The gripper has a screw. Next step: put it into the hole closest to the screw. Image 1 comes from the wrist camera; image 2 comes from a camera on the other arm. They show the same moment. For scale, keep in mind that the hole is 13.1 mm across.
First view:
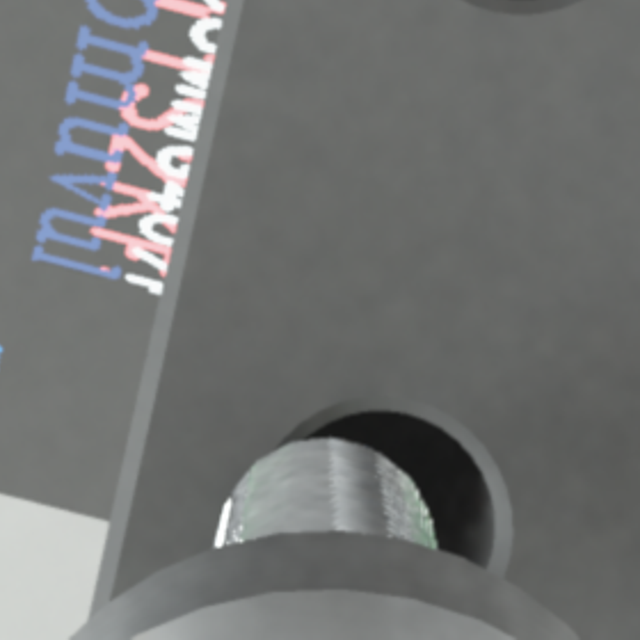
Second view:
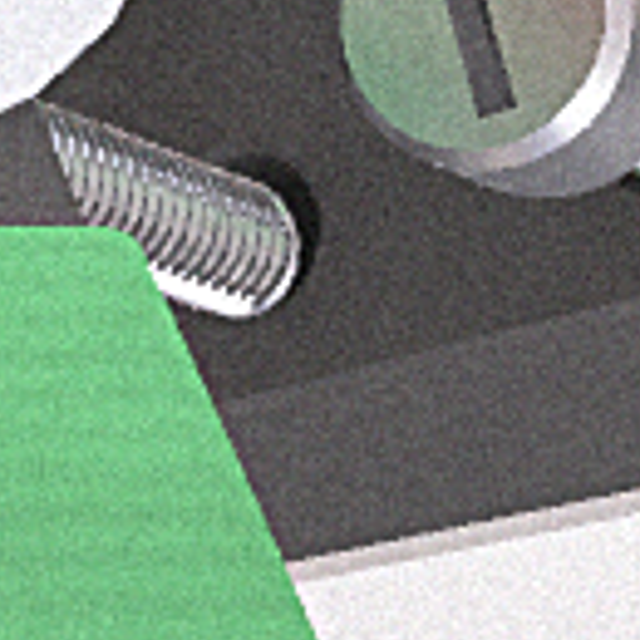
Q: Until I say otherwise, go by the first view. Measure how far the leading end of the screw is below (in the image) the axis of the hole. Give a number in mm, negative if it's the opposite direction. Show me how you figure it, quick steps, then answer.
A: Tip at (324,542), hole at (380,529)
Gap along the axis ≈ 3.1 mm
Pushed straight in, it lands at (324,531)
Its miss has a component of 2.9 px down in the image
Scale that way ≈ 17.86 px/mm
Offset = 2.9 / 17.86 = 0.2 mm
Final answer: 0.2
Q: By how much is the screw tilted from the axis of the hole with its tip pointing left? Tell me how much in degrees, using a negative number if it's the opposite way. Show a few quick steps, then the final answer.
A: Tip at (324,542)
20 mm back along its center line: (324,625)
If it were straight, that would be at (324,625)
The difference has a component of 0.0 px right
At about 21.34 px/mm, that's 0.0 / 21.34 = 0.0 mm
Its rear end leans asin(0.0 / 20) = 0° that way
Final answer: 0
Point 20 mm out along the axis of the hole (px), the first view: (390,607)
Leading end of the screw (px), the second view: (239,249)
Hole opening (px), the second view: (244,225)
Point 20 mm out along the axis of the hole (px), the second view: (102,173)
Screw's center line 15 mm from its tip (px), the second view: (132,211)
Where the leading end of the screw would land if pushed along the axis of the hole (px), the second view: (260,257)
